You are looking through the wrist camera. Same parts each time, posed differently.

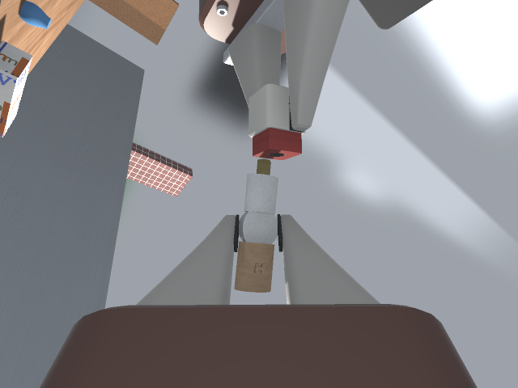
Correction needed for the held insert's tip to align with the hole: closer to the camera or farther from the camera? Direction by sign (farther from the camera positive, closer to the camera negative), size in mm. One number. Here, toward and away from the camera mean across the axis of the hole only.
-8
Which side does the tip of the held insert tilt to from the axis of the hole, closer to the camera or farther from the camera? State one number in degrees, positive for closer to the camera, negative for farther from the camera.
-3
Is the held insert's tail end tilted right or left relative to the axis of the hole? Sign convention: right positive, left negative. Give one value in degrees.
-5
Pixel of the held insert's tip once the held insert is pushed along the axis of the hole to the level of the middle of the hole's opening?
x=264, y=159
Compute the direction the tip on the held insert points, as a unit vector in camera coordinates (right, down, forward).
[0.09, -0.99, 0.14]

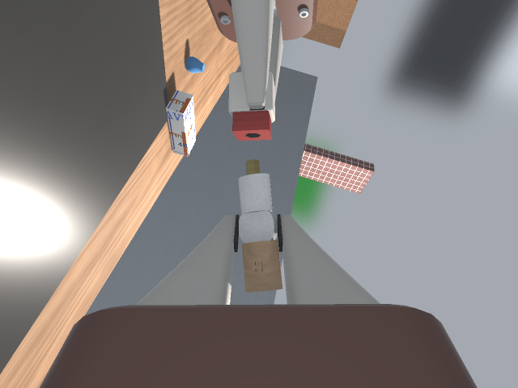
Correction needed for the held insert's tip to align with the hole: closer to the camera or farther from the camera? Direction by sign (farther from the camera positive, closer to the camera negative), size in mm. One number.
-2
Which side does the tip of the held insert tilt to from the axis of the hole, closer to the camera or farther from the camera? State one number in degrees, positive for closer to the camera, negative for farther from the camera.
-7
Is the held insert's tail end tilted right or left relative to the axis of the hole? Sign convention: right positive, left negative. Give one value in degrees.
5
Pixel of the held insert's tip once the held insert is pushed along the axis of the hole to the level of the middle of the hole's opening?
x=252, y=136
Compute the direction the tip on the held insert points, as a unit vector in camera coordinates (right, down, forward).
[-0.09, -0.97, 0.22]

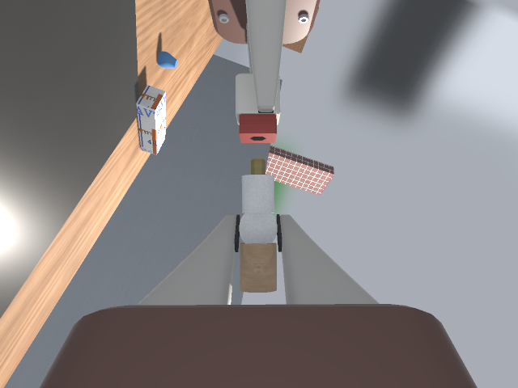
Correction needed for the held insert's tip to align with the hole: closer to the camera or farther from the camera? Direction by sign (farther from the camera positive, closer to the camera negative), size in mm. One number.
0
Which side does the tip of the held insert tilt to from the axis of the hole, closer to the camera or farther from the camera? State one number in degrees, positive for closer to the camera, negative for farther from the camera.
0
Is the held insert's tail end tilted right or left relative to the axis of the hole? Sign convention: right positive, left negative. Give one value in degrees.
0
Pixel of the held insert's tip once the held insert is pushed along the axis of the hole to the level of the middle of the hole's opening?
x=257, y=138
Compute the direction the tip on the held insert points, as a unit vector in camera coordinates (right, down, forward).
[0.00, -1.00, 0.09]

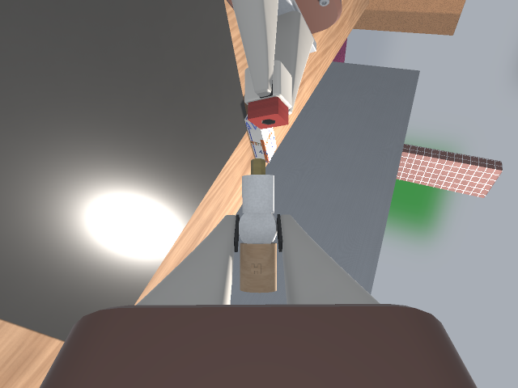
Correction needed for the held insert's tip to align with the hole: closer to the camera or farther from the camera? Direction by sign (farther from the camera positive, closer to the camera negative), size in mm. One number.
11
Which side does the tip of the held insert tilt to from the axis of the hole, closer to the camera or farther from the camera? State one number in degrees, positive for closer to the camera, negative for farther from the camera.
2
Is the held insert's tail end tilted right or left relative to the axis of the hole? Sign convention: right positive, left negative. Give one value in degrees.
1
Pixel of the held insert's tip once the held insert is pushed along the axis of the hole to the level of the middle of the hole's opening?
x=258, y=111
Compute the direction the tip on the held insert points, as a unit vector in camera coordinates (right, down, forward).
[0.00, -1.00, 0.09]

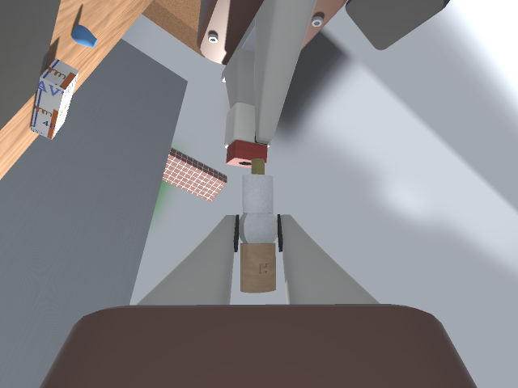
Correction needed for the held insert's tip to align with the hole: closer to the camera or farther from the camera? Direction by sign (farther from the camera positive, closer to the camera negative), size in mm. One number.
11
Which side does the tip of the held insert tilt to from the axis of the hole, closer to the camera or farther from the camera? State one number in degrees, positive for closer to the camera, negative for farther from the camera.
1
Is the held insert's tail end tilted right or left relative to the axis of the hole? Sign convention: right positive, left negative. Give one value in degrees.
4
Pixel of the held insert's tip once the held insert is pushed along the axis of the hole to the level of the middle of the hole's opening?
x=258, y=158
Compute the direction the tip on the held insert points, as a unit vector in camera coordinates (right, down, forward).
[0.00, -1.00, 0.09]

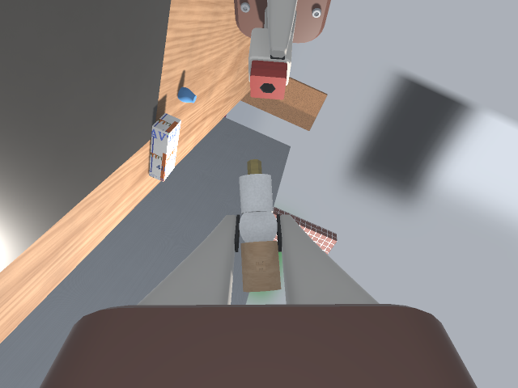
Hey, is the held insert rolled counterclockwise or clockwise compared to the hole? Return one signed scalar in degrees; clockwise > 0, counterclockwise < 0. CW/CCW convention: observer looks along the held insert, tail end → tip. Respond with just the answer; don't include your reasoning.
0
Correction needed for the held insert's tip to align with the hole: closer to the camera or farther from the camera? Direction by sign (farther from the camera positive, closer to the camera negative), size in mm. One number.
-9
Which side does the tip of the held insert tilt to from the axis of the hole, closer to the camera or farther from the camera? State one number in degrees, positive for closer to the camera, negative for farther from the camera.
6
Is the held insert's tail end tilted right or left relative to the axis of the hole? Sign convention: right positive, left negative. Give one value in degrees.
9
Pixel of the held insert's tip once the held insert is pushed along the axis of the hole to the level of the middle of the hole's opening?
x=259, y=101
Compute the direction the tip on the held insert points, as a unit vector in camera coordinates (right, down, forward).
[-0.06, -0.98, 0.21]

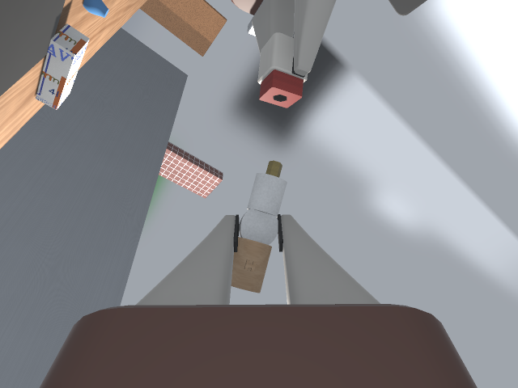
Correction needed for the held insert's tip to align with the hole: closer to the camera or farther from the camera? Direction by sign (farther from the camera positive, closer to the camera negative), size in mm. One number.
2
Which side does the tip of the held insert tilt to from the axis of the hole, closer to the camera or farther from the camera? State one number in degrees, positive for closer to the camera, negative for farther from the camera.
-4
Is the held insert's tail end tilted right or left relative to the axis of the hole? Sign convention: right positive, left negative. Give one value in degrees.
-9
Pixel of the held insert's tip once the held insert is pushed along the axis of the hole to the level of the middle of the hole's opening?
x=282, y=96
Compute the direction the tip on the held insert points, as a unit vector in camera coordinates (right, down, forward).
[0.26, -0.94, 0.20]

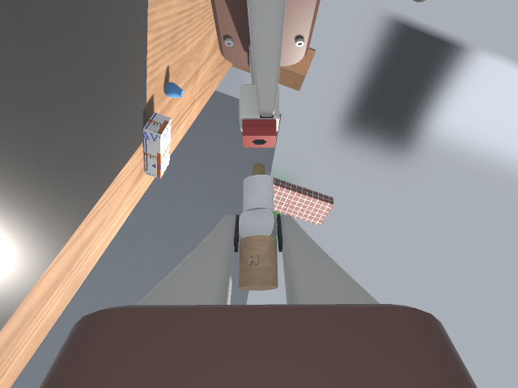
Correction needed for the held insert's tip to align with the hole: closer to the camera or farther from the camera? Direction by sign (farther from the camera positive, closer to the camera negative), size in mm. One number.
2
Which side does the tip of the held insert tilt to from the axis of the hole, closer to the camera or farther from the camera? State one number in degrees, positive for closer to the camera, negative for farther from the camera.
-15
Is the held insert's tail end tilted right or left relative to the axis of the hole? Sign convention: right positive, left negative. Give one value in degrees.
0
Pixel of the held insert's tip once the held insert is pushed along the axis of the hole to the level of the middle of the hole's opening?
x=258, y=140
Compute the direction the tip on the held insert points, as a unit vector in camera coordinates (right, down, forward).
[0.00, -0.90, 0.44]
